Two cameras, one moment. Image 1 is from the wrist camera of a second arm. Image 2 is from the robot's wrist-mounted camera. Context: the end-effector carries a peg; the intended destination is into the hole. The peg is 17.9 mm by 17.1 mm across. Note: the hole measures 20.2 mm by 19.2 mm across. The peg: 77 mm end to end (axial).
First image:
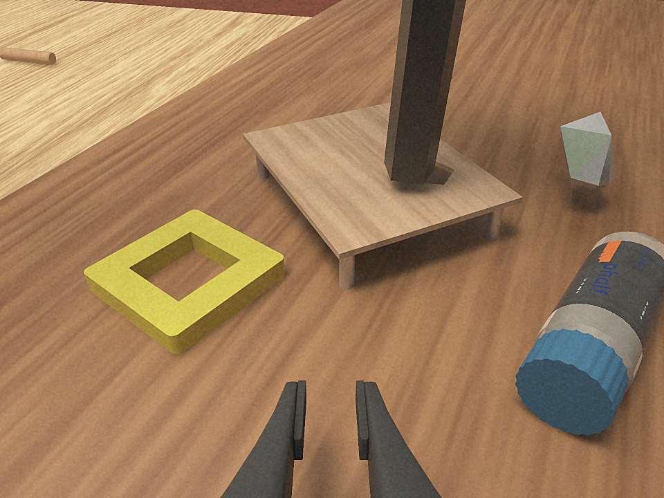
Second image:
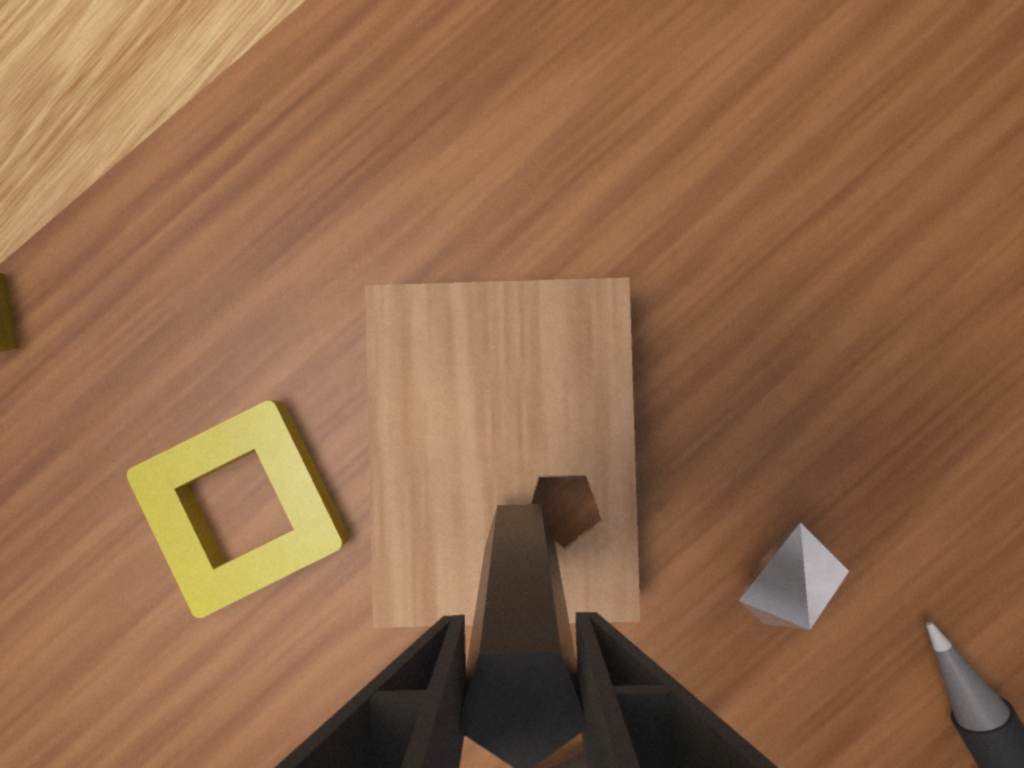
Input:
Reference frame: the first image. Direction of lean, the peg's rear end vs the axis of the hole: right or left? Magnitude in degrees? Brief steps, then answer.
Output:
Tip at [408, 169]
50 mm back along its center line: [430, 25]
If it were straight, that would be at [421, 21]
The difference has a component of 9.6 px right
At about 3.45 px/mm, that's 9.6 / 3.45 = 2.8 mm
Its rear end leans asin(2.8 / 50) = 3° that way, so its tip points left
=> right, 3°
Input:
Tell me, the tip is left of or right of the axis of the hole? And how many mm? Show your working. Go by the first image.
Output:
Tip at [408, 169], hole at [427, 170]
Gap along the axis ≈ 5.9 mm
Pushed straight in, it lands at [407, 184]
Its miss has a component of 18.5 px left
Scale that way ≈ 2.77 px/mm
Offset = 18.5 / 2.77 = 6.7 mm
=> left, 6.7 mm
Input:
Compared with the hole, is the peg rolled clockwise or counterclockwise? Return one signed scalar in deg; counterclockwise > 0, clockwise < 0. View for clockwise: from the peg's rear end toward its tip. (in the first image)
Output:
0
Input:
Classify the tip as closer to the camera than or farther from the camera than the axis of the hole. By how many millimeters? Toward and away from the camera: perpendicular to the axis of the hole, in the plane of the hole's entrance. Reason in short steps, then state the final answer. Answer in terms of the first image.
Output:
Tip at [408, 169], hole at [427, 170]
Gap along the axis ≈ 5.9 mm
Pushed straight in, it lands at [407, 184]
Its miss has a component of 15.1 px closer to the camera
Scale that way ≈ 1.39 px/mm
Offset = 15.1 / 1.39 = 10.9 mm
=> closer, 10.9 mm
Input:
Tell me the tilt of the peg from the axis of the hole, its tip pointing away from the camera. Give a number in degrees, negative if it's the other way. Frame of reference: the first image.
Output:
+4
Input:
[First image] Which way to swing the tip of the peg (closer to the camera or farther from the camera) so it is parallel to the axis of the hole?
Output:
closer
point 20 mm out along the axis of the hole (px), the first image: [432, 120]
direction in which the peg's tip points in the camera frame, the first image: [-0.03, 0.73, 0.68]
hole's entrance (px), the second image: [563, 509]
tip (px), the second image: [519, 533]
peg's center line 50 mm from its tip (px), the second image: [520, 620]
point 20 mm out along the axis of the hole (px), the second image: [569, 524]
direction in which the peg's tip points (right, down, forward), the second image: [0.01, -0.07, 1.00]
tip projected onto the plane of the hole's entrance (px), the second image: [519, 528]
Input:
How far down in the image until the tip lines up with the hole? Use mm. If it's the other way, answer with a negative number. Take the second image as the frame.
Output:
-5.3
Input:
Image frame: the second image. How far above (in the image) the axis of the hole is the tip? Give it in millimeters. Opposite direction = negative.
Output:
-5.3
